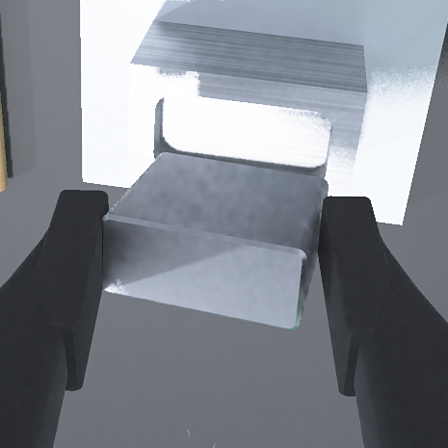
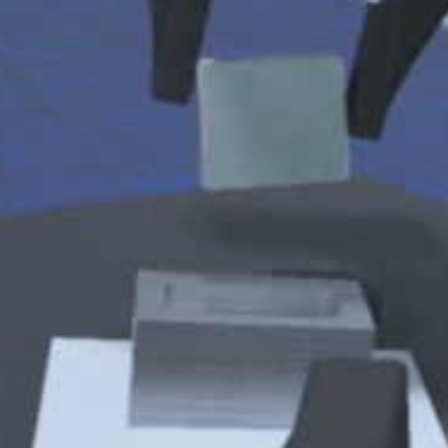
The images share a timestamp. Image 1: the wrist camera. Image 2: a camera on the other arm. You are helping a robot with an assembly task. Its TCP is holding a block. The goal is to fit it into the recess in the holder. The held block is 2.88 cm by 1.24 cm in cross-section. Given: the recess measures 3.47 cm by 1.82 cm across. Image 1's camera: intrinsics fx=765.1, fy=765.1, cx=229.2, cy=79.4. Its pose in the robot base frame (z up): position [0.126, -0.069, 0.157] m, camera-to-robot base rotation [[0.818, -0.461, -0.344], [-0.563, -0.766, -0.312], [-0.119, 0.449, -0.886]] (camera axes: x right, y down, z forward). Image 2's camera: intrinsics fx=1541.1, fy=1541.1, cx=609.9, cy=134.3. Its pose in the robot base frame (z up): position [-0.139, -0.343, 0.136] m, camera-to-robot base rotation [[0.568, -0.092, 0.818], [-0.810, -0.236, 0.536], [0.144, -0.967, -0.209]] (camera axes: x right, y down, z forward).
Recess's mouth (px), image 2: [254, 299]
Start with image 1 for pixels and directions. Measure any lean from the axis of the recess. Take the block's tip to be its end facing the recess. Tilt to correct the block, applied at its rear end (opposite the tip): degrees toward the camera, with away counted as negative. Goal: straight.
-9.5°
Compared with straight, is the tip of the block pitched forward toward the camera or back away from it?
The tip is pitched back away from the camera.
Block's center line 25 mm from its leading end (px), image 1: [198, 272]
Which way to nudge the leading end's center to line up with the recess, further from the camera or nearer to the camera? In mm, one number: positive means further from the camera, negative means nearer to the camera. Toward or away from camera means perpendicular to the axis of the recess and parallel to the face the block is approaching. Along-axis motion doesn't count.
+4.2
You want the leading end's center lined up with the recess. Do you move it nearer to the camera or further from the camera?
Further
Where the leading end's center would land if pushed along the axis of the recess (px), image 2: [263, 293]
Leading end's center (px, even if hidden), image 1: [239, 197]
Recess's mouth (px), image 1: [240, 142]
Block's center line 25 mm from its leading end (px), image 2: [267, 57]
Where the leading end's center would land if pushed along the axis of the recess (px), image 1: [252, 126]
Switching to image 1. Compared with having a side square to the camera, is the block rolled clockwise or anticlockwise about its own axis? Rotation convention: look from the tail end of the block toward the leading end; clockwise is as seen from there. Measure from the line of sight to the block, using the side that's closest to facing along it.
Anticlockwise
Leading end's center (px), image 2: [274, 182]
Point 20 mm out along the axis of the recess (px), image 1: [228, 203]
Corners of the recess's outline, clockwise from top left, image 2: [164, 280], [336, 288], [346, 318], [164, 311]
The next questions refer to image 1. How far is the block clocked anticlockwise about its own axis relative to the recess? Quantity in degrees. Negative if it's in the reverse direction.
+2.2
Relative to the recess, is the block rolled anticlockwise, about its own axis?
Yes
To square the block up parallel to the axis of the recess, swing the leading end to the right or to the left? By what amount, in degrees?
Left, 8.6°
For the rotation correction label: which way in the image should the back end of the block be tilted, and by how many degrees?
Right, 8.6°
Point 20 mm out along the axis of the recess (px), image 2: [264, 203]
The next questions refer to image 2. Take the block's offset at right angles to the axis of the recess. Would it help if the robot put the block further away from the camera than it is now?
No
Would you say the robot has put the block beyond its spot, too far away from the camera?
Yes
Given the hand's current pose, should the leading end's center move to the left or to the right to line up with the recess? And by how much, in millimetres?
Left, 1.6 mm
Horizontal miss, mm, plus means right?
1.6 mm
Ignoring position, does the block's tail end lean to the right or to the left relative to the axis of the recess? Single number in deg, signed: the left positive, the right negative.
+8.8
